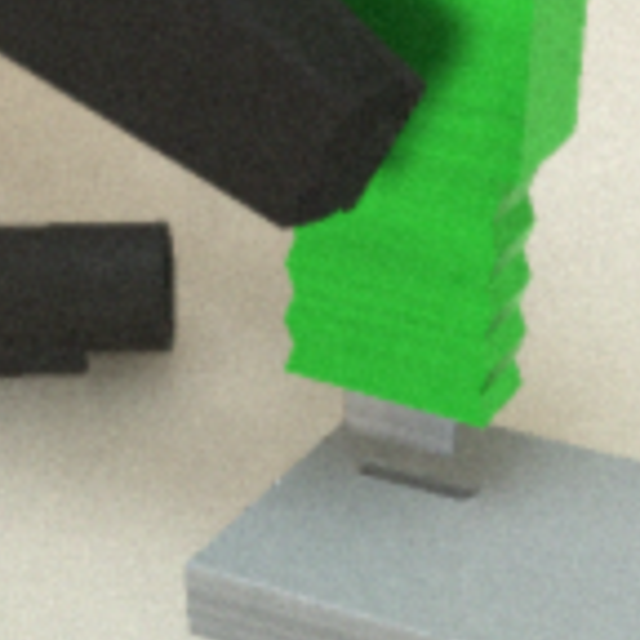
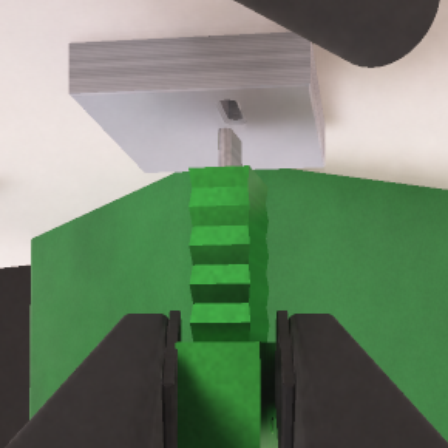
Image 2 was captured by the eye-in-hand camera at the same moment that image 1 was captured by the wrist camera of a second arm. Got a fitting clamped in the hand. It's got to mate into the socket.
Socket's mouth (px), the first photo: (414, 477)
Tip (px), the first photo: (400, 437)
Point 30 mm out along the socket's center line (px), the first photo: (411, 205)
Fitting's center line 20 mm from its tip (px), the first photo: (408, 260)
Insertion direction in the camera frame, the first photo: [0.02, 0.83, 0.55]
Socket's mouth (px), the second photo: (231, 112)
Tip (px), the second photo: (230, 135)
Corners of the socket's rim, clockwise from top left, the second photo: (217, 101), (234, 100), (244, 123), (228, 123)
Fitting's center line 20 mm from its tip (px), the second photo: (231, 257)
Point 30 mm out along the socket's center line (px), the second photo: (231, 293)
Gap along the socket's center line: 4 mm
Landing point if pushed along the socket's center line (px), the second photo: (230, 109)
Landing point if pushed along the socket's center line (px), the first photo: (400, 473)
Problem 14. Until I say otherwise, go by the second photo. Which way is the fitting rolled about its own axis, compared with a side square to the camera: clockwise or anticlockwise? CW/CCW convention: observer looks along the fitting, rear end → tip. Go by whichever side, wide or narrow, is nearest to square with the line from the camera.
Anticlockwise
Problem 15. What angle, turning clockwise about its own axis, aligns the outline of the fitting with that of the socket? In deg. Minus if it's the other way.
2
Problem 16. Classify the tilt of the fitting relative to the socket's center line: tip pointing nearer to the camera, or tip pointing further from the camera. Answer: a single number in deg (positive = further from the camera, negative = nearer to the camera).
-3
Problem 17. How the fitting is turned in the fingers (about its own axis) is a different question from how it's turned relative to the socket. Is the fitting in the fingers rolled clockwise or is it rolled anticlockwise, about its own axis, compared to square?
Anticlockwise
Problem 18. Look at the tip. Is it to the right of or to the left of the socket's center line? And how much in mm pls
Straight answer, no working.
0 mm
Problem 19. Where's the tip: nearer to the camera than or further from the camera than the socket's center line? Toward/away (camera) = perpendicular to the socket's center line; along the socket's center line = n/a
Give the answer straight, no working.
Nearer
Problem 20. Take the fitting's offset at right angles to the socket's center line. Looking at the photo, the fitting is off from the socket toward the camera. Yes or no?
Yes
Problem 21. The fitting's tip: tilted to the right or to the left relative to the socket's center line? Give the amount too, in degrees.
0°
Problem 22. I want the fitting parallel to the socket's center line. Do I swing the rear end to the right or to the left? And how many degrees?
0°
